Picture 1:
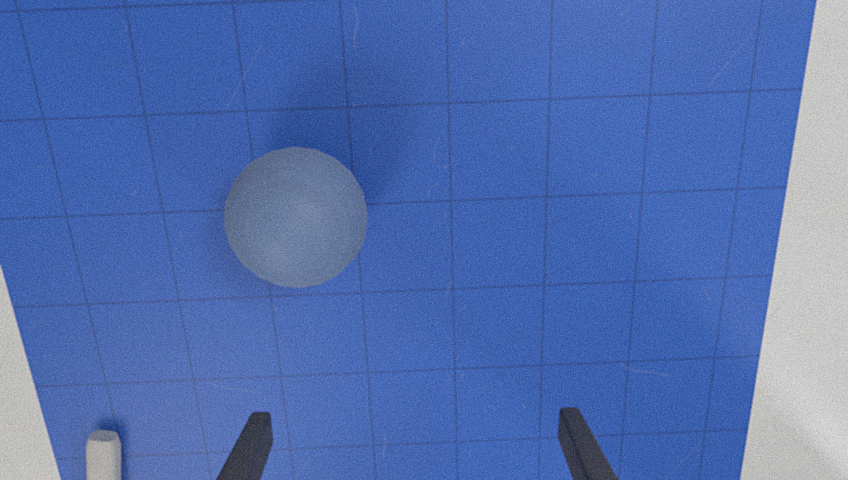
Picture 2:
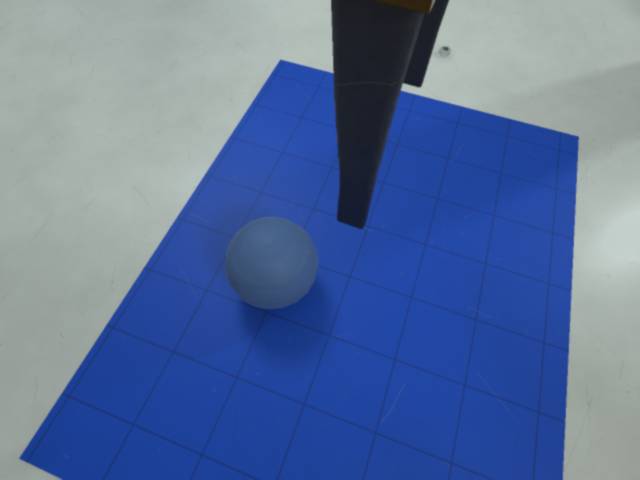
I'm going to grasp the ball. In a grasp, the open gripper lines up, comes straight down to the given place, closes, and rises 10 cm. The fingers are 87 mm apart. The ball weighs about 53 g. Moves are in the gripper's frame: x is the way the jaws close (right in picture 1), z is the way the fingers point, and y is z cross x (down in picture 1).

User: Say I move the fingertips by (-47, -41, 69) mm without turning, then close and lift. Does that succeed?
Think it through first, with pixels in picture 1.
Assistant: Open fingertips: (181, 231) and (405, 229)
Their height above the table: 34 mm
Way in: clear.
The fingers overlap it by 21 mm from their tips.
Width at the pads: 53 mm
Once gripped, the pads press on it about 10° from head-on.
Weight: about 53 g
Center of mass: (297, 217), 3 mm horizontally from the middle of where it's gripped
The pads can hold that.
Answer: Yes

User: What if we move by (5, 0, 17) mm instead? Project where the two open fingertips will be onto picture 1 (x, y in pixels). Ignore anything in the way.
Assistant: (299, 396) and (562, 392)

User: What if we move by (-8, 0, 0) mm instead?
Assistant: (246, 428) and (533, 424)
